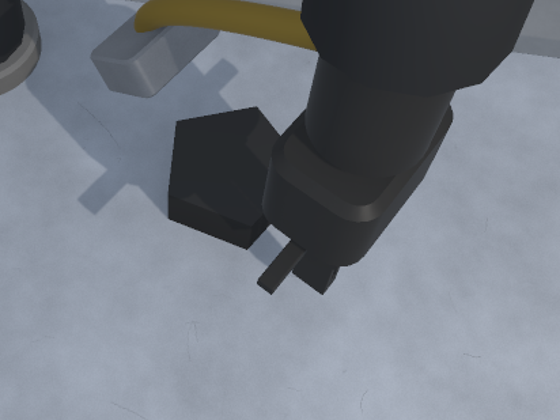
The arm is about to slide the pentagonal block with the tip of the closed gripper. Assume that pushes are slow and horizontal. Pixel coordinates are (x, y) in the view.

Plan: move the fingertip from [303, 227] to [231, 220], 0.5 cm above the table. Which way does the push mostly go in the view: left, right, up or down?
left

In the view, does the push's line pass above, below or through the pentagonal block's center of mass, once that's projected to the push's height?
Below it

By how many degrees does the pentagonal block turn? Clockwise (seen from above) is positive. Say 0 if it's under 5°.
25
